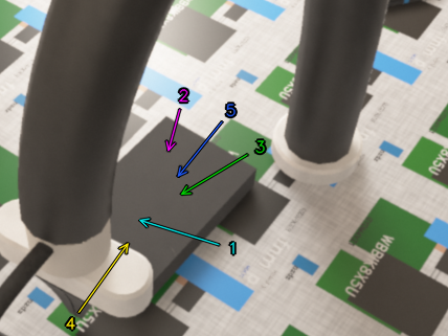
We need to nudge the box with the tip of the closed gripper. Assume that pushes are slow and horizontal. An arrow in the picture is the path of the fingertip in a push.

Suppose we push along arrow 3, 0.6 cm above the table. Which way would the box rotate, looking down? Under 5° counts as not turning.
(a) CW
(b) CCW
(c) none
c
